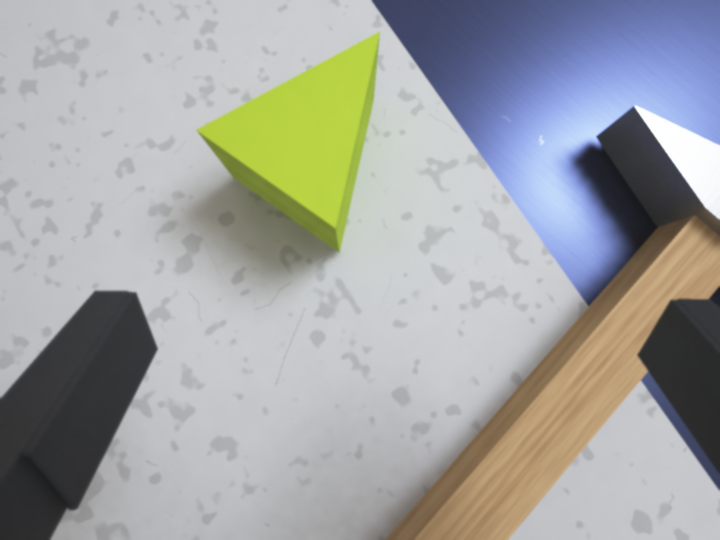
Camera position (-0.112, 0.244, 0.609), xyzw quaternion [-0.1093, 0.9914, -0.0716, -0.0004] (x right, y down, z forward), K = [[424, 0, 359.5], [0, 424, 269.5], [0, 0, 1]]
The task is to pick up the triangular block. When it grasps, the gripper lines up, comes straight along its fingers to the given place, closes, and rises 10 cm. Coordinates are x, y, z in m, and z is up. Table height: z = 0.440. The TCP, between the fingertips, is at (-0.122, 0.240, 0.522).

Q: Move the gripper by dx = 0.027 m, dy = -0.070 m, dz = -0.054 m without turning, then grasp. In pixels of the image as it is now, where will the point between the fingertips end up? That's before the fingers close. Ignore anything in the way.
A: (350, 113)

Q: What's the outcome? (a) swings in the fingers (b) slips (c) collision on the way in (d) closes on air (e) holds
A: e

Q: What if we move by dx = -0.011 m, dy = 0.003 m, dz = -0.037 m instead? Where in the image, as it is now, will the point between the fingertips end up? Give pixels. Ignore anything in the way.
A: (423, 344)

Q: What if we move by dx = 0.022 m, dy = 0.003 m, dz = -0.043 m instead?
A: (313, 320)

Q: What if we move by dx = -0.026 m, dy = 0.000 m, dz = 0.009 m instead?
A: (548, 355)

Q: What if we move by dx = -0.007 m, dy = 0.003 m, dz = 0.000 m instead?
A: (434, 345)

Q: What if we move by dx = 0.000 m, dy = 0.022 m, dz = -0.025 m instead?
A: (373, 409)

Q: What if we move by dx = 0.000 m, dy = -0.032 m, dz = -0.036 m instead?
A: (410, 220)

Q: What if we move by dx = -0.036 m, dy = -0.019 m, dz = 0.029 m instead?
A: (706, 243)
